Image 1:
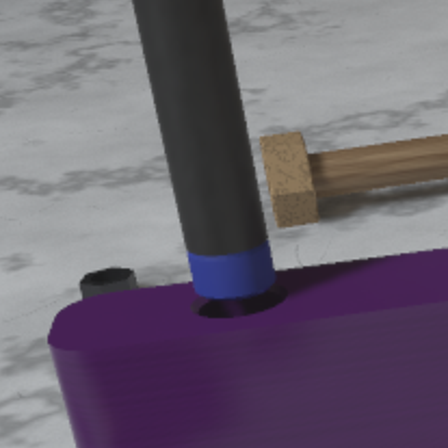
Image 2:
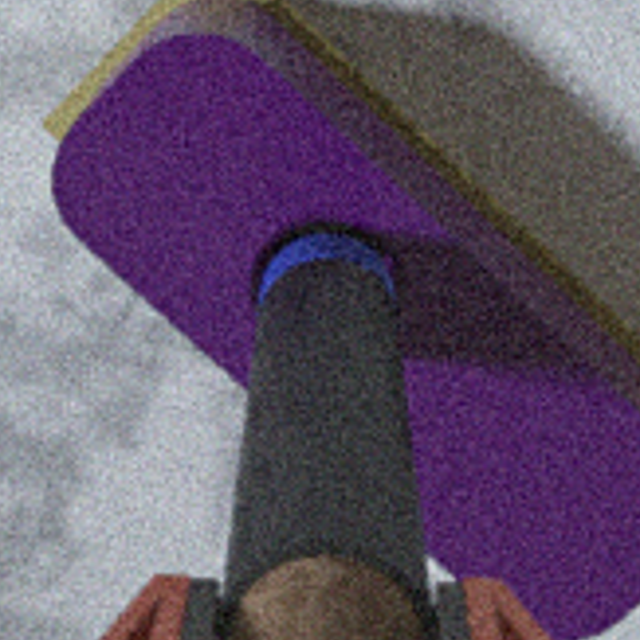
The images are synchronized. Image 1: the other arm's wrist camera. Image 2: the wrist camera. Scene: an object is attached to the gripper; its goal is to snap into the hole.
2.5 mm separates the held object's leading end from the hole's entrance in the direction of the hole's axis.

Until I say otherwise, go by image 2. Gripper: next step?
It's lined up and straight, so push it straight in.
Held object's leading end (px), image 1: (236, 288)
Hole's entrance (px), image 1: (239, 300)
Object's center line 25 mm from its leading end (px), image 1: (211, 163)
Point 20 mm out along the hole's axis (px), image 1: (219, 201)
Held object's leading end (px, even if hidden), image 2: (327, 294)
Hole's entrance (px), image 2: (327, 289)
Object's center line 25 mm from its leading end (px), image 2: (327, 376)
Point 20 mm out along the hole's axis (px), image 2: (327, 349)
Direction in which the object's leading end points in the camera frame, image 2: [0.03, -0.23, 0.97]
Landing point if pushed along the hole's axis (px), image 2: (327, 288)
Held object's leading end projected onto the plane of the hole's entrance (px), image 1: (239, 300)
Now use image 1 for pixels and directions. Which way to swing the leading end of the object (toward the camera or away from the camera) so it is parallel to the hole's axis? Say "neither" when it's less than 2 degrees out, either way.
neither
